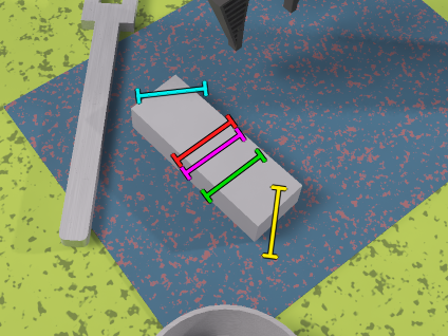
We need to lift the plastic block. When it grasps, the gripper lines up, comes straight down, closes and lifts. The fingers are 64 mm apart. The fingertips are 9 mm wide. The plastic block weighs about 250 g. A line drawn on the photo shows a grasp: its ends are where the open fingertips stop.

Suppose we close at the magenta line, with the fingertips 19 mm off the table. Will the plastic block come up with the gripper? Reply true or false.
true
